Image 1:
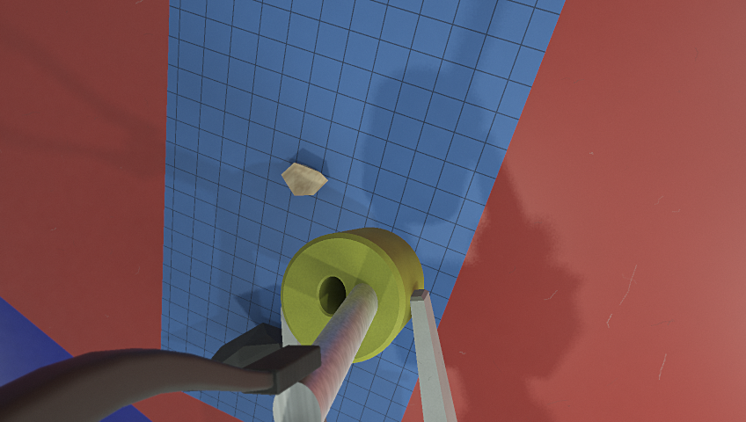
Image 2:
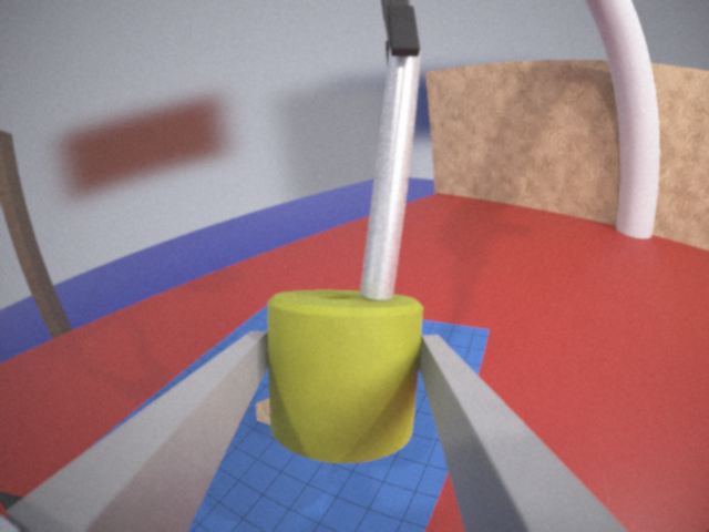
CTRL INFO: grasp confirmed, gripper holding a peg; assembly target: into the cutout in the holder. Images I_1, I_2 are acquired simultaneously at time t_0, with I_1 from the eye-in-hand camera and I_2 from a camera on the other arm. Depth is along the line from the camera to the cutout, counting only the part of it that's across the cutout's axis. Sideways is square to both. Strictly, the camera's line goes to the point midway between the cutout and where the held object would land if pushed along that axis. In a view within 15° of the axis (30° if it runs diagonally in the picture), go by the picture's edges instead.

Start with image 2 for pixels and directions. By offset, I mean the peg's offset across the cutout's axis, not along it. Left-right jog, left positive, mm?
15.8 mm

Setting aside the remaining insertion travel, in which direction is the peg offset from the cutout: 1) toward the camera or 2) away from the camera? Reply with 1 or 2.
1

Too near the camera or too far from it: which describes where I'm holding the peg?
Too near the camera.

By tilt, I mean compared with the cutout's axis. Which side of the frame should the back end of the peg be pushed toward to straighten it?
Left

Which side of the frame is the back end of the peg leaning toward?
Right

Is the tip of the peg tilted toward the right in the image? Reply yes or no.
no

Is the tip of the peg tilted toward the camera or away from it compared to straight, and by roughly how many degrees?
Away from the camera, 6°

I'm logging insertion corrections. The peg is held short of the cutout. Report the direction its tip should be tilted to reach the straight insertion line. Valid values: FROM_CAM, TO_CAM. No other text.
TO_CAM

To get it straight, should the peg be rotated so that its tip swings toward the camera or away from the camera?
Toward the camera
